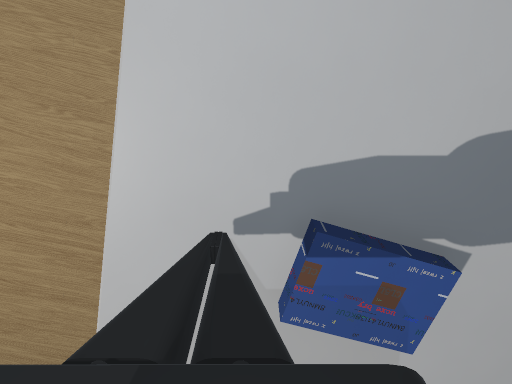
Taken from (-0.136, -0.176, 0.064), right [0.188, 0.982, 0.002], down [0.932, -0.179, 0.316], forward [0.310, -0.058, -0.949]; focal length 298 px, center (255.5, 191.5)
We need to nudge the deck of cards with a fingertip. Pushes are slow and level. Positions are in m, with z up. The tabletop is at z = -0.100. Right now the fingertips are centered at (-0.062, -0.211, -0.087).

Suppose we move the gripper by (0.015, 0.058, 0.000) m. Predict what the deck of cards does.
It slides, and turns clockwise by about 10° (seen from above).
